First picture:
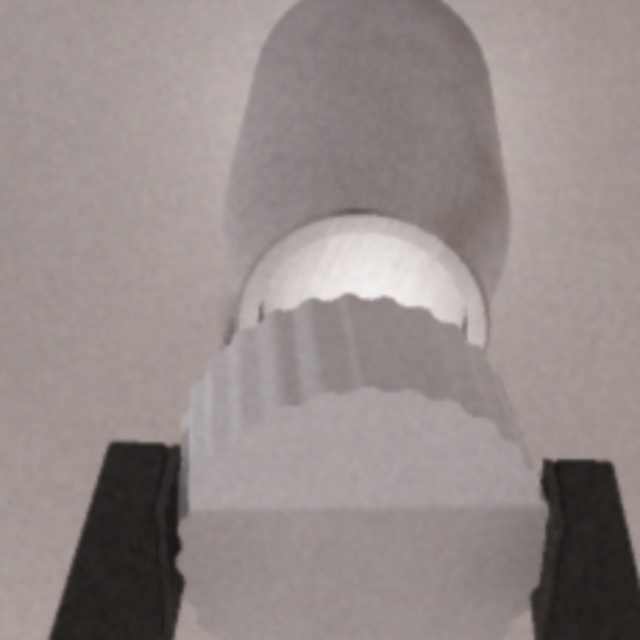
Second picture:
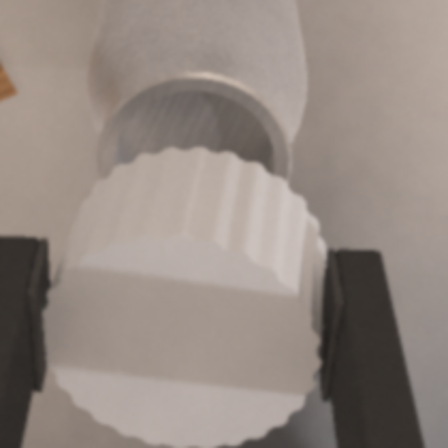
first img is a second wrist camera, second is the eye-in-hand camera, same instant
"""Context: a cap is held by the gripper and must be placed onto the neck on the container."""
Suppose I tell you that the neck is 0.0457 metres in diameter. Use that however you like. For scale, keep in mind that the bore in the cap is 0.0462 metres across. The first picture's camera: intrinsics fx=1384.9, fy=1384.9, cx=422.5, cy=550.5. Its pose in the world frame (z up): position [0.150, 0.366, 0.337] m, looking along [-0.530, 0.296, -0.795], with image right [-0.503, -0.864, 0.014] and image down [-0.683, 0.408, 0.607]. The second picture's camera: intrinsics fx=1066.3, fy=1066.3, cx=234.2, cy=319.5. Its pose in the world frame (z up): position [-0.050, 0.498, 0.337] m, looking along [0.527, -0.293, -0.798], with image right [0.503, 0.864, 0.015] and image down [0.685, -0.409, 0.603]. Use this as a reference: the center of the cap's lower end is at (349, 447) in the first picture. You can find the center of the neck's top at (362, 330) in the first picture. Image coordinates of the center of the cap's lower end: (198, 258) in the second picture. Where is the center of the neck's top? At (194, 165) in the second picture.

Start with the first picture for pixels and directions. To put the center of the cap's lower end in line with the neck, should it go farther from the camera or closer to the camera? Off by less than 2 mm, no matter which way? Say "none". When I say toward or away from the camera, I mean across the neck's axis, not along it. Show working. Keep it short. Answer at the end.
The first picture: leading end at (349, 447), neck at (362, 330)
The second picture: leading end at (198, 258), neck at (194, 165)
Let g be the gap along the axis, d the offset away from the first picture's camera, and s the offset to the right in the first picture
s ≈ -1.4 mm
In the first picture it looks 18.1 mm out along the axis: 0.47 g + 0.88 d + 0.01 s = 18.1
In the second picture it looks 18.8 mm out along the axis: 0.48 g - 0.88 d - 0.02 s = 18.8
Solving: g = 38.8 mm, d = -0.2 mm
=> none
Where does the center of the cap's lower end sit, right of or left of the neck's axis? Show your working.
Leading end at (349, 447), neck at (362, 330)
Gap along the axis ≈ 38.5 mm
Pushed straight on, it lands at (355, 329)
Its miss has a component of 7.8 px left
Scale that way ≈ 5.63 px/mm
Offset = 7.8 / 5.63 = 1.4 mm
=> Left
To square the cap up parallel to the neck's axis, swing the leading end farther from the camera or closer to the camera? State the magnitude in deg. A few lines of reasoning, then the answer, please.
If it were straight, the cap would be seen about 33° from end-on
It's seen about 31° from end-on
Its back end leans 33 - 31 = 2° closer to the camera, so its leading end points farther from the camera
=> 2° closer
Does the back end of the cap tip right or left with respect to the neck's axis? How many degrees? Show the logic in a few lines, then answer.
Leading end at (349, 447)
20 mm back along its center line: (360, 518)
If it were straight, that would be at (345, 523)
The difference has a component of 15.2 px right
At about 6.95 px/mm, that's 15.2 / 6.95 = 2.2 mm
Its back end leans asin(2.2 / 20) = 6° that way, so its leading end points left
=> 6° right
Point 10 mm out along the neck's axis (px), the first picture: (361, 358)
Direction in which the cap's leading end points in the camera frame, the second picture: [0.10, -0.63, 0.77]
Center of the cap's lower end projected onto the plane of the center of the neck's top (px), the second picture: (200, 166)
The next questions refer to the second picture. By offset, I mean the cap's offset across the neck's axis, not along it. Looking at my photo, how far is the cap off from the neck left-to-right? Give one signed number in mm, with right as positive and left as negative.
+1.4 mm
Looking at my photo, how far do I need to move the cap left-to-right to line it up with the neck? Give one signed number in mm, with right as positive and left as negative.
-1.4 mm
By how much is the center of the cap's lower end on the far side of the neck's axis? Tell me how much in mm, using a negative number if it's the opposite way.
0.3
